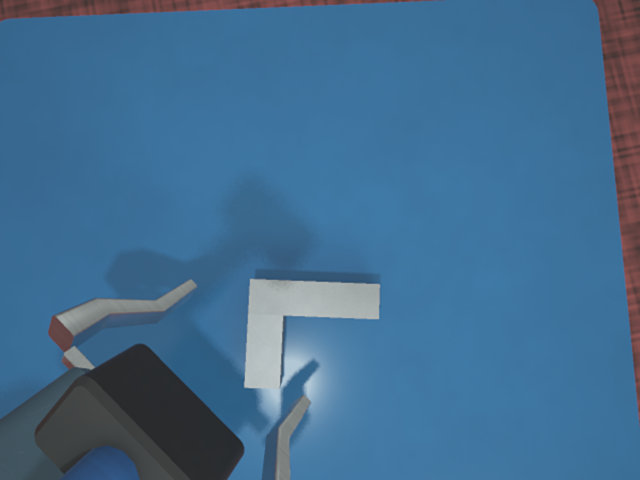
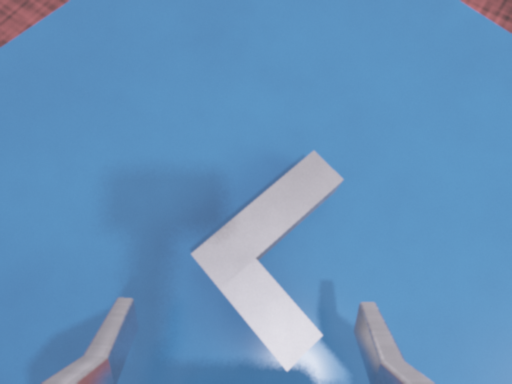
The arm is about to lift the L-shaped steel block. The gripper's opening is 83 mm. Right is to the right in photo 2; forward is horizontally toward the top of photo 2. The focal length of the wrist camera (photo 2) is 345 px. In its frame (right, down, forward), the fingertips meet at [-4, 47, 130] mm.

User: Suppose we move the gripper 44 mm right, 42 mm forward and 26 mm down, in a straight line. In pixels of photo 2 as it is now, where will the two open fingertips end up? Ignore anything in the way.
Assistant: [254, 221] and [424, 224]

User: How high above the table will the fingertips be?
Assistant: 17 mm

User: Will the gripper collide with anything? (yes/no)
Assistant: yes

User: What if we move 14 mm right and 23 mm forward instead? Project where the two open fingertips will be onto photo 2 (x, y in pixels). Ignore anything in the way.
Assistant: [177, 252] and [385, 256]

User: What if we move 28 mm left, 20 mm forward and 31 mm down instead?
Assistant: [102, 268] and [275, 271]

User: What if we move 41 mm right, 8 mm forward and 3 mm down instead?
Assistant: [245, 291] and [455, 295]

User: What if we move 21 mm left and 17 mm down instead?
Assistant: [100, 313] and [296, 316]
